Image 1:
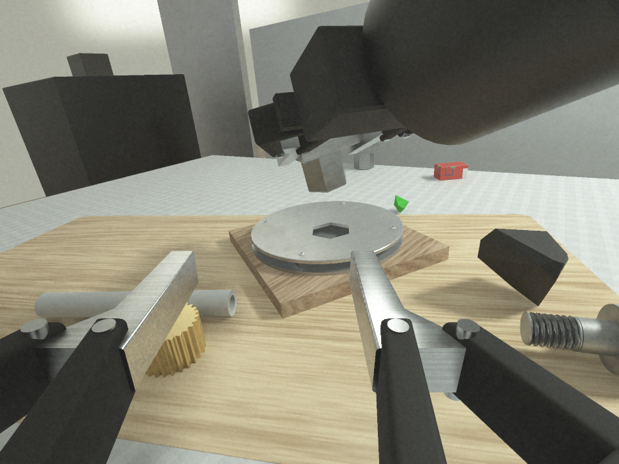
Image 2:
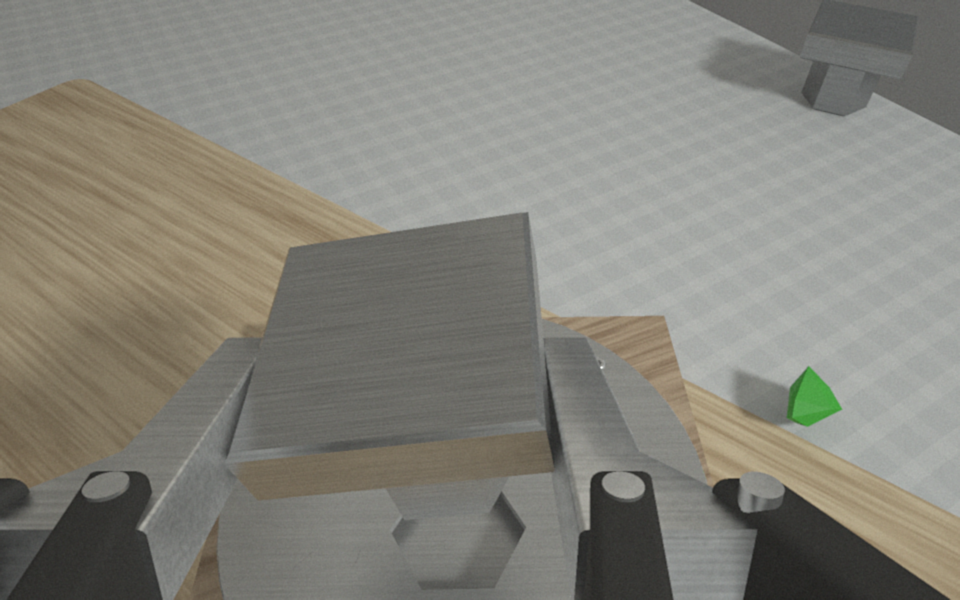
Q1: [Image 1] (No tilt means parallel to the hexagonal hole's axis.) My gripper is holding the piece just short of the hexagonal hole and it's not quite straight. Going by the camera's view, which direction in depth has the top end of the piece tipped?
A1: Toward the camera
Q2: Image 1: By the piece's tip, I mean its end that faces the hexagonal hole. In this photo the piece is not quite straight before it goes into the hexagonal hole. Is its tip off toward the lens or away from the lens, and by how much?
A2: Away from the lens, 4.9°
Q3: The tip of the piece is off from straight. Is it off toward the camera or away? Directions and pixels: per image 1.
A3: away
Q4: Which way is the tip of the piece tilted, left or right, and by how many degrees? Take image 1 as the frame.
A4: Right, 9.8 degrees
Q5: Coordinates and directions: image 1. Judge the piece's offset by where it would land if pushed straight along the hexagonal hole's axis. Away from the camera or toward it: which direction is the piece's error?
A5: Toward the camera.
